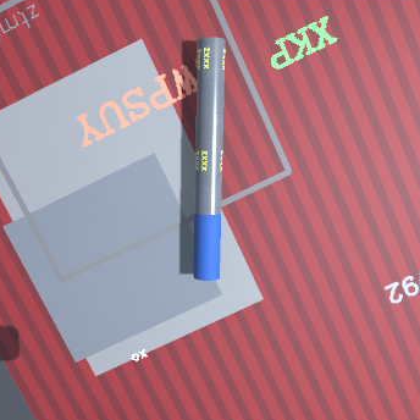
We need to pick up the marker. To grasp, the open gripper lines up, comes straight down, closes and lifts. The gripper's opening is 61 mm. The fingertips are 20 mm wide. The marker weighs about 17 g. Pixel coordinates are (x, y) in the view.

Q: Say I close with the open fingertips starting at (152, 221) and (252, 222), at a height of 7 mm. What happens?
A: It's held firmly, and lifts cleanly.
